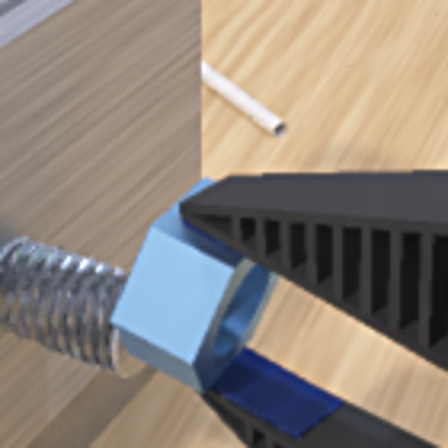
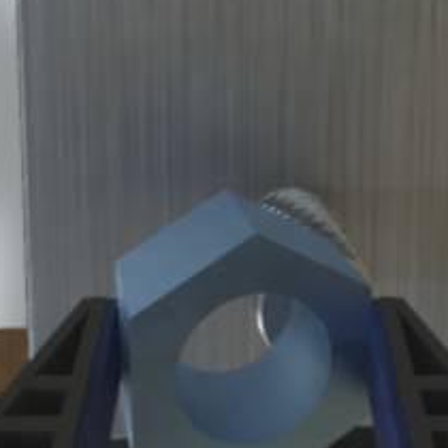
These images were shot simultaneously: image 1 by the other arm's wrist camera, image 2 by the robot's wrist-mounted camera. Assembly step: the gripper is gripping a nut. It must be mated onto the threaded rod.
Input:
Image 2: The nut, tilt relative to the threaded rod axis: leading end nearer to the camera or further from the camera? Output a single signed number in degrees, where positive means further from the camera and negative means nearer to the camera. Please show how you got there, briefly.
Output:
If it were straight, the nut would be seen about 27° from end-on
It's seen about 31° from end-on
Its tail end leans 31 - 27 = 4° further from the camera, so its leading end points nearer to the camera
Final answer: -4
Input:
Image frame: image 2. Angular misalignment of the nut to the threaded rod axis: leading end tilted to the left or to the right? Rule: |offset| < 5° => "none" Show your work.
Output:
Leading end at (225, 306)
10 mm back along its center line: (241, 341)
If it were straight, that would be at (228, 342)
The difference has a component of 12.5 px to the right
At about 7.3 px/mm, that's 12.5 / 7.3 = 1.7 mm
Its tail end leans asin(1.7 / 10) = 10° that way, so its leading end points to the left
Final answer: Left
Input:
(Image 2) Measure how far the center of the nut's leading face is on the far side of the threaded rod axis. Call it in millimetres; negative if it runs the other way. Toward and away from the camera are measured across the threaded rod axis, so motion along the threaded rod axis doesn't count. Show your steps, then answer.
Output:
Image 2: leading end at (225, 306), threaded rod at (318, 312)
Image 1: leading end at (165, 265), threaded rod at (144, 330)
Let g be the gap along the axis, d the offset away from image 2's camera, and s the offset to the right in image 2
s ≈ -13.7 mm
In image 2 it looks -5.3 mm out along the axis: 0.49 g + 0.87 d + 0.1 s = -5.3
In image 1 it looks -0.7 mm out along the axis: 0.91 g - 0.22 d + 0.35 s = -0.7
Solving: g = 3.0 mm, d = -6.2 mm
Final answer: -6.2
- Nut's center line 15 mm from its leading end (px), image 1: (234, 301)
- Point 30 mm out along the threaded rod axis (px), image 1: (283, 381)
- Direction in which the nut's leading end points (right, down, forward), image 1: [-0.87, -0.44, 0.20]
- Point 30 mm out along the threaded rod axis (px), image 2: (363, 437)
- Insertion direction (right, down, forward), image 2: [-0.08, -0.12, 0.99]
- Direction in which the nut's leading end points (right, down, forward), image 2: [-0.25, -0.13, 0.96]
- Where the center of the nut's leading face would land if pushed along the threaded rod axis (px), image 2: (223, 297)
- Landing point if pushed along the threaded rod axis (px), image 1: (151, 260)
